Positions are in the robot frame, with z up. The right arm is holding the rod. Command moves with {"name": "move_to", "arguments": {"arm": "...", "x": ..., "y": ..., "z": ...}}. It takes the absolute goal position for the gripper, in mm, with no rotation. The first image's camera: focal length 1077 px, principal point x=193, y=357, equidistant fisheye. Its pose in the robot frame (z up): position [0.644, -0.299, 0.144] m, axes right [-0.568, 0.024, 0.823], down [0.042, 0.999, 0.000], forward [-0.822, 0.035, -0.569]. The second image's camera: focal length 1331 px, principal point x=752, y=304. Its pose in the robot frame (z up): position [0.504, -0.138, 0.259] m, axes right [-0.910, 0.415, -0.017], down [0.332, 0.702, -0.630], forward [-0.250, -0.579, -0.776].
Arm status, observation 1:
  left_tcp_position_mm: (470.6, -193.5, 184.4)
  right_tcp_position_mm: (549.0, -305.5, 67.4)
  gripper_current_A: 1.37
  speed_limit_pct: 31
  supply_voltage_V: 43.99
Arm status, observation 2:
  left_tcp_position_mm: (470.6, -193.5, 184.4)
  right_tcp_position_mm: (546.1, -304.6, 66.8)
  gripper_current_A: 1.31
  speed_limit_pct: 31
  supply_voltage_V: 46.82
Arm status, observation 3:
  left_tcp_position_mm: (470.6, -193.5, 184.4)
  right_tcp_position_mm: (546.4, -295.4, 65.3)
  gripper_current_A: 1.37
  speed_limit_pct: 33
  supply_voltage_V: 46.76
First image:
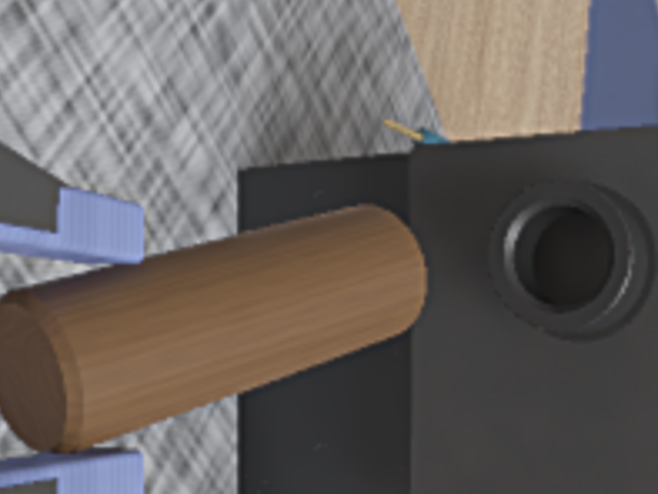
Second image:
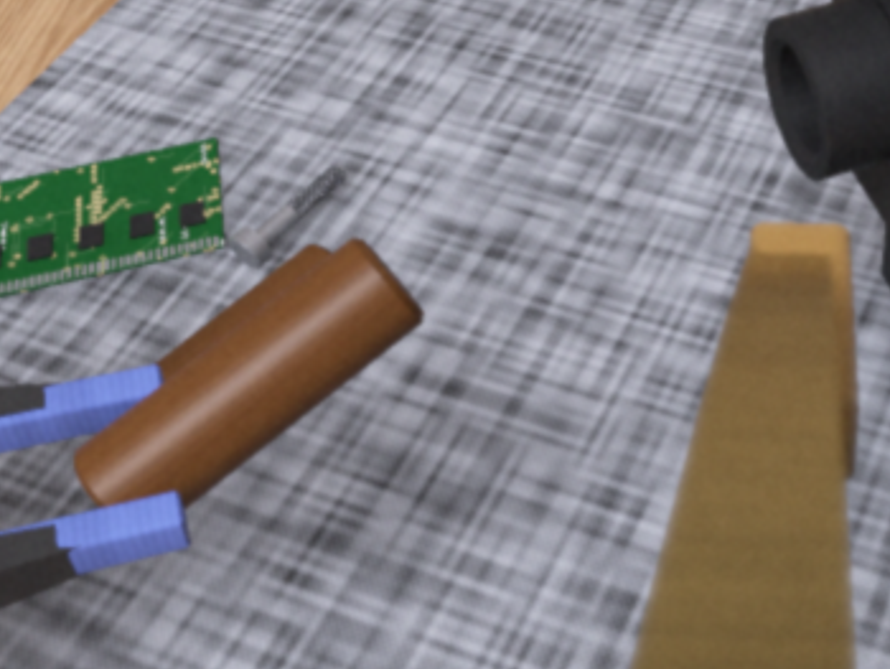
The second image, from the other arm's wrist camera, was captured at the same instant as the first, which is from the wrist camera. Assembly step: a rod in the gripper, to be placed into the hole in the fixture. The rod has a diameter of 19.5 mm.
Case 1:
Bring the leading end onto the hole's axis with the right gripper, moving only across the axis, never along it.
{"name": "move_to", "arguments": {"arm": "right", "x": 546.0, "y": -304.4, "z": 70.3}}
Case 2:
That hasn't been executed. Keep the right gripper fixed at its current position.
{"name": "move_to", "arguments": {"arm": "right", "x": 546.4, "y": -295.4, "z": 65.3}}
